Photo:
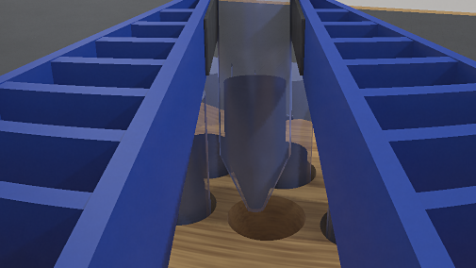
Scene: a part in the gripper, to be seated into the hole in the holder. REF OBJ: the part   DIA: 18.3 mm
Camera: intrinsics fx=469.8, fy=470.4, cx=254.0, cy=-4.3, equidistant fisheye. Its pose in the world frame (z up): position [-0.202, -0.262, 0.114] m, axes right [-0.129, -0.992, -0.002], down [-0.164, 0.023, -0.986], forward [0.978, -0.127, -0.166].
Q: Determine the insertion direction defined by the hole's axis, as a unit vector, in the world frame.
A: [0.00, 0.00, -1.00]
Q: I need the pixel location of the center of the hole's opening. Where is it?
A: [266, 216]
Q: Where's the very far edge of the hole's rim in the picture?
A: [266, 195]
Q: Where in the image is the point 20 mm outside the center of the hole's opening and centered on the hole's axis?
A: [267, 155]
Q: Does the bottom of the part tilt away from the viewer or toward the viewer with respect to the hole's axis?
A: Toward
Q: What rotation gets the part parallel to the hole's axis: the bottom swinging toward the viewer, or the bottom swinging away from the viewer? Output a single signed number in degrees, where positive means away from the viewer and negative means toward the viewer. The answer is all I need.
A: 7
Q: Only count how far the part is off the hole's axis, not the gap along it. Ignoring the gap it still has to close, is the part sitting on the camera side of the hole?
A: Yes
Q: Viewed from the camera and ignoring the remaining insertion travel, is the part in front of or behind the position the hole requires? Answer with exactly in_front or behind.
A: in_front
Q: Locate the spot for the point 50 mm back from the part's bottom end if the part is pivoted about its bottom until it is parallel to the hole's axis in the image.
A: [255, 27]
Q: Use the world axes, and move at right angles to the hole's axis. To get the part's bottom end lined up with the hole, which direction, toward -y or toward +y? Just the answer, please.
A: -y
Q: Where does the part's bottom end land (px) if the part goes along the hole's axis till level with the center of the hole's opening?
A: [255, 222]
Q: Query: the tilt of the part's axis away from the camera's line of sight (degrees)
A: 62°
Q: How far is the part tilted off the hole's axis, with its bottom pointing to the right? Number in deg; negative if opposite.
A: 0
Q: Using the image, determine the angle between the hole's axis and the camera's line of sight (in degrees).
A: 54°
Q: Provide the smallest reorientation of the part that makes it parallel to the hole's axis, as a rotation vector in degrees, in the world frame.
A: [-1, -7, 0]
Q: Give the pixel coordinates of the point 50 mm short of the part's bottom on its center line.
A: [254, 23]
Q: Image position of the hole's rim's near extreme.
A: [266, 240]
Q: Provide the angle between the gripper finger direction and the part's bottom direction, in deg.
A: 101°
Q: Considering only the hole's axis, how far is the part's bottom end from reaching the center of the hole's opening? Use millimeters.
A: 5 mm
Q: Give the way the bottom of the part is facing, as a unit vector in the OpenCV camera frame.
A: [0.01, 1.00, 0.04]
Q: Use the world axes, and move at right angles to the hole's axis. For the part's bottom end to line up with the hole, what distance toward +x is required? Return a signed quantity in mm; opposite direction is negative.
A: 2
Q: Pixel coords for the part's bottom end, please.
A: [255, 208]
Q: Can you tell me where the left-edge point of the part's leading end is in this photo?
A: [247, 208]
